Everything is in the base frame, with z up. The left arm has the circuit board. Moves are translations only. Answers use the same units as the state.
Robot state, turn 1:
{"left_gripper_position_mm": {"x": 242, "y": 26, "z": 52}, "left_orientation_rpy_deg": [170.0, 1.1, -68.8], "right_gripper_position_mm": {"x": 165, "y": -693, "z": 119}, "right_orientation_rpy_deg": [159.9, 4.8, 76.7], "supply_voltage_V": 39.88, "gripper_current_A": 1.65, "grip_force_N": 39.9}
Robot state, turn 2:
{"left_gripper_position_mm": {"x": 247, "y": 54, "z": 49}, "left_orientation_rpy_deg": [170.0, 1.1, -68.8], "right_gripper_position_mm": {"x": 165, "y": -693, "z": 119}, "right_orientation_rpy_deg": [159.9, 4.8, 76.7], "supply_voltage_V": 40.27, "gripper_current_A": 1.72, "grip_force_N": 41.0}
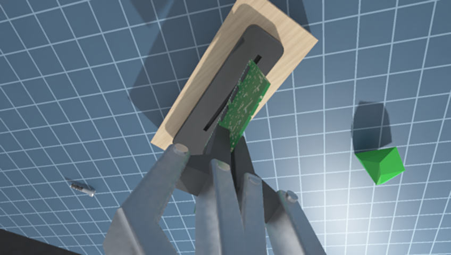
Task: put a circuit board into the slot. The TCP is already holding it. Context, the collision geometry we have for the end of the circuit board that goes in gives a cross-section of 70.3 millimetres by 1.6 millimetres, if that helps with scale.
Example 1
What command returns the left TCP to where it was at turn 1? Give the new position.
{"x": 242, "y": 26, "z": 52}
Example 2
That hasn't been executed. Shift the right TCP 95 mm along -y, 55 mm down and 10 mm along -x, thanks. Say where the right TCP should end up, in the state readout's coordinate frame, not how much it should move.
{"x": 155, "y": -788, "z": 64}
